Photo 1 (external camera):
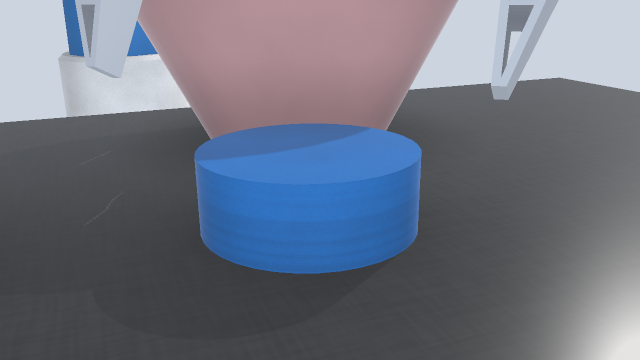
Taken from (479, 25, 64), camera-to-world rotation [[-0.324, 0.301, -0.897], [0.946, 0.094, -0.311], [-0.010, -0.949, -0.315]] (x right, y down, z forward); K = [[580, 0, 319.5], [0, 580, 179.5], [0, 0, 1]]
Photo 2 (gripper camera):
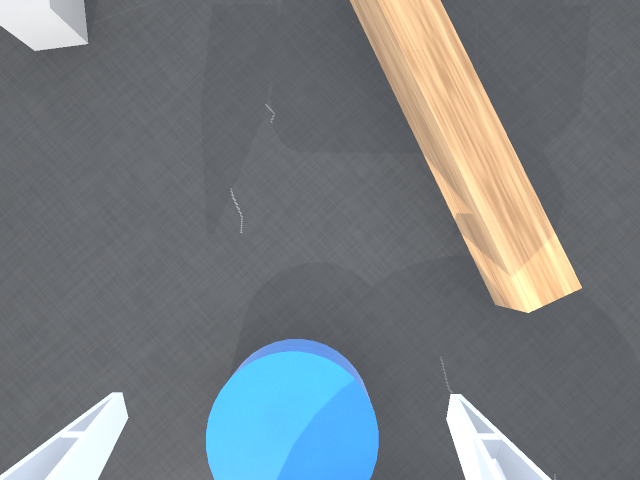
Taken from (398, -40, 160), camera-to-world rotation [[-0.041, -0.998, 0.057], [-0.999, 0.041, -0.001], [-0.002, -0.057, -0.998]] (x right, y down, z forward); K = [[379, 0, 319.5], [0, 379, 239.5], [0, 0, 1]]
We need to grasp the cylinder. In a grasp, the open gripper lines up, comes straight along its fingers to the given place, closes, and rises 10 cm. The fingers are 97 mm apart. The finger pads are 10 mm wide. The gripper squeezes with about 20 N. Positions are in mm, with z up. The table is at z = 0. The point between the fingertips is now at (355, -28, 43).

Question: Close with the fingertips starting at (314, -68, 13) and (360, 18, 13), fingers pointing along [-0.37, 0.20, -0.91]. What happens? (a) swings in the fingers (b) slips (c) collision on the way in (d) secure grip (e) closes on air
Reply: d
